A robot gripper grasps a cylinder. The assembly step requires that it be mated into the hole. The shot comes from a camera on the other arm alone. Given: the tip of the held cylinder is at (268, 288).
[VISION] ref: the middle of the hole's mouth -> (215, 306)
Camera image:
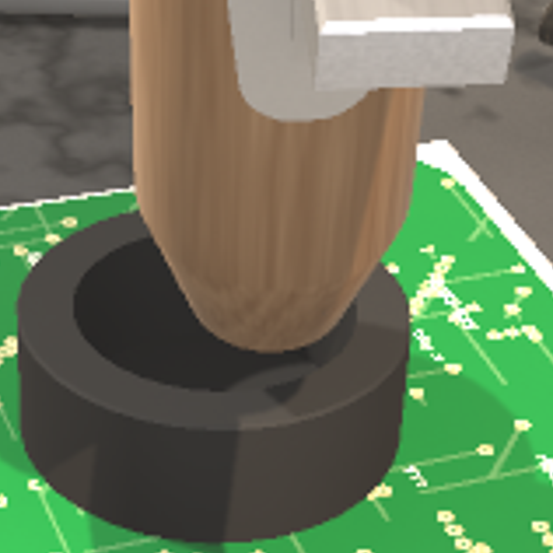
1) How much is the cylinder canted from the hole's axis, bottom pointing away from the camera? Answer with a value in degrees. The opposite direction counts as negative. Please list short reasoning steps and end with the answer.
If it were straight, the cylinder would be seen about 56° from end-on
It's seen about 40° from end-on
Its rear end leans 56 - 40 = 16° nearer to the camera, so its bottom points further from the camera
Answer: +16

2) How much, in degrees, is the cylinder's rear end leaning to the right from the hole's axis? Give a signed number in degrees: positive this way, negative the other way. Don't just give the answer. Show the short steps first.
Bottom at (268, 288)
20 mm back along its center line: (274, 163)
If it were straight, that would be at (277, 129)
The difference has a component of 1.5 px to the left
At about 9.69 px/mm, that's 1.5 / 9.69 = 0.2 mm
Its rear end leans asin(0.2 / 20) = 1° that way, so its bottom points to the right
Answer: -1

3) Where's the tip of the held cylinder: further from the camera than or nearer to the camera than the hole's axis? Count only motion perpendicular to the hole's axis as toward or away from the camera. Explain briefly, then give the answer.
Bottom at (268, 288), hole at (215, 306)
Gap along the axis ≈ 7.3 mm
Pushed straight in, it lands at (265, 342)
Its miss has a component of 33.8 px nearer to the camera
Scale that way ≈ 5.07 px/mm
Offset = 33.8 / 5.07 = 6.7 mm
Answer: Nearer
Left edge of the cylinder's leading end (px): (188, 285)
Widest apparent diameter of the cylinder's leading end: 160 px
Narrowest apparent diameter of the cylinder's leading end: 122 px
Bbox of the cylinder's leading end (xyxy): [188, 228, 347, 351]
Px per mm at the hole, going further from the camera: 5.0
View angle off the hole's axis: 56°
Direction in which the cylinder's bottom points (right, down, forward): [-0.07, 0.58, 0.81]
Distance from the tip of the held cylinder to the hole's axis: 8.8 mm
